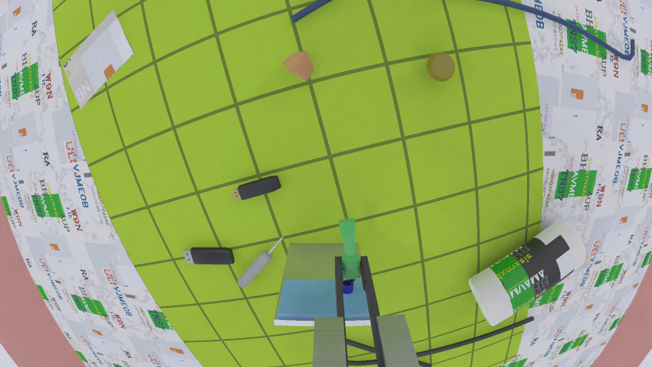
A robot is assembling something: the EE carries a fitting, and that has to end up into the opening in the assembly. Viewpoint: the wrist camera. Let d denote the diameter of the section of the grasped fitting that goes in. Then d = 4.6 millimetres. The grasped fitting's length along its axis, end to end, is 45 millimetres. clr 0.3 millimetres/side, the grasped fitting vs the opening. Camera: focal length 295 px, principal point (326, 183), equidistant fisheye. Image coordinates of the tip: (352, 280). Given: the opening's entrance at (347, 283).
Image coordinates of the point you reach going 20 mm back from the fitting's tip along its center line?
(350, 255)
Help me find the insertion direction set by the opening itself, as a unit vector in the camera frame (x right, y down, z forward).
[0.00, 0.95, 0.32]
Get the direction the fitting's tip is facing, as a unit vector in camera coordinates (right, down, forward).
[0.12, 0.94, 0.31]
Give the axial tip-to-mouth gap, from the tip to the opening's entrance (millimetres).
2.0
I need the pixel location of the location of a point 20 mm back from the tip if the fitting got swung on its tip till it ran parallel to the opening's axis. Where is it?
(354, 255)
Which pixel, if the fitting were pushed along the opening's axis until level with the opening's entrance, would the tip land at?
(352, 283)
